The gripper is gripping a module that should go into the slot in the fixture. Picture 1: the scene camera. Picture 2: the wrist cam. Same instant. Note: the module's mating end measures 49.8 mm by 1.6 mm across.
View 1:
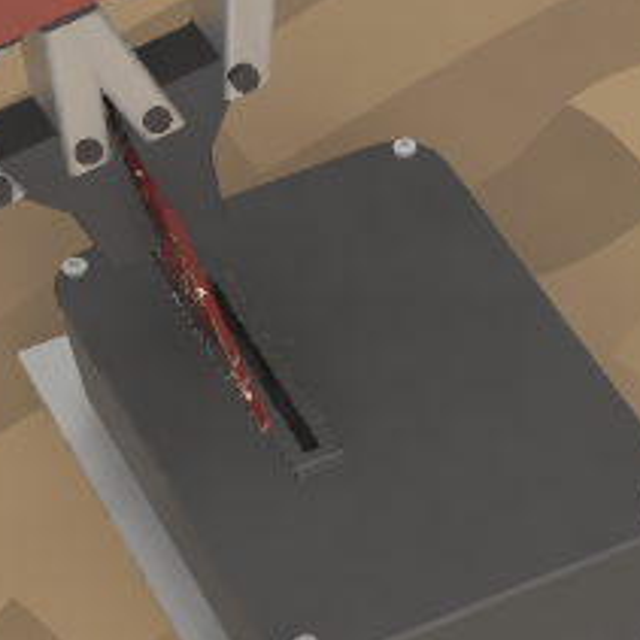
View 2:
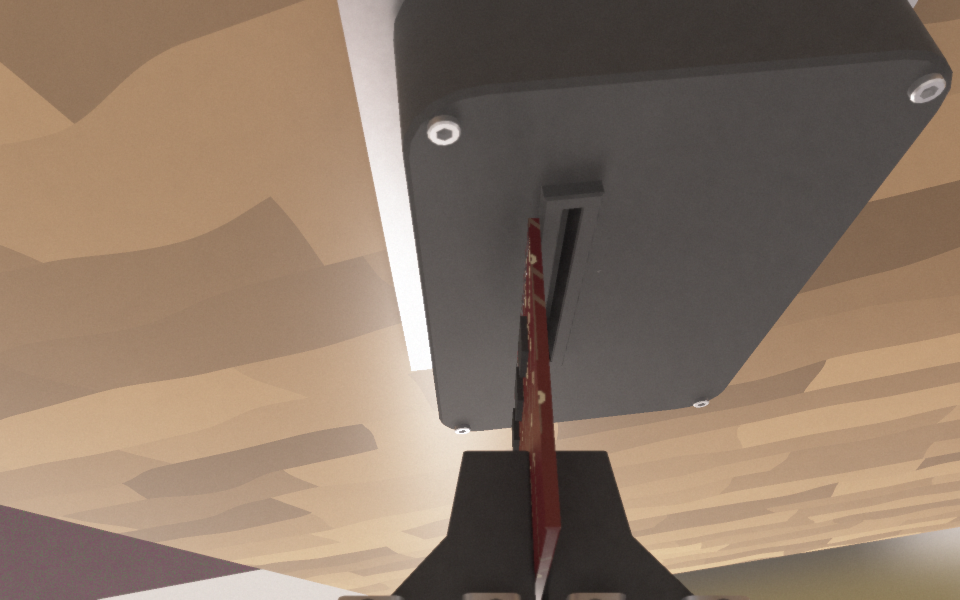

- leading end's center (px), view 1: (218, 358)
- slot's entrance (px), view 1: (255, 360)
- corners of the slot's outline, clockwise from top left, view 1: (193, 278), (208, 272), (320, 446), (304, 452)
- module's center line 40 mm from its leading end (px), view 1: (129, 163)
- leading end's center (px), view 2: (524, 318)
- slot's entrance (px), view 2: (555, 299)
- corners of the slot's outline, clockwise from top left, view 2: (562, 210), (582, 208), (551, 361), (537, 363)
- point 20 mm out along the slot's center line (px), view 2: (577, 407)
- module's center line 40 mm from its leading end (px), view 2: (536, 556)
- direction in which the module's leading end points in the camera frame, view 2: [0.00, -0.80, 0.60]
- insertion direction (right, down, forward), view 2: [-0.12, -0.86, 0.50]
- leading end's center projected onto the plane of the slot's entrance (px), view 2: (522, 302)
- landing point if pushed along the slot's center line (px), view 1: (222, 372)

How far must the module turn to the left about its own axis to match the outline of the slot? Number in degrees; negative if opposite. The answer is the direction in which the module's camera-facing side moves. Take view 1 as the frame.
0

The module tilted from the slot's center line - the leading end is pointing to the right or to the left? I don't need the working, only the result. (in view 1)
right

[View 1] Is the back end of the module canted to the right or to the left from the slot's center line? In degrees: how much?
left, 8°

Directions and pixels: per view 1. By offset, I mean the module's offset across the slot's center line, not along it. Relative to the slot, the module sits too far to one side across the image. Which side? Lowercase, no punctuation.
left

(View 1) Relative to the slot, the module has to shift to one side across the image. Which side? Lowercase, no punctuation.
right

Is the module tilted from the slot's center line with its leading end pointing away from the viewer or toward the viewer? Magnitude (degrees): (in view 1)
toward, 5°

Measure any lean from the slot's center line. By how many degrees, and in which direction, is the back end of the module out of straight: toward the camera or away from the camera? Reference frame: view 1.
5°, away from the camera

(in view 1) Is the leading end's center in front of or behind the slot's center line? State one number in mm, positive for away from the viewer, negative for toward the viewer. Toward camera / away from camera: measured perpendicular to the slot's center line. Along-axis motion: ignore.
-1.1

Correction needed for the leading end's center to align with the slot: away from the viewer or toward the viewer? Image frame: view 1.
away

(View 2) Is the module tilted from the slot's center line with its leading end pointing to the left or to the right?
right
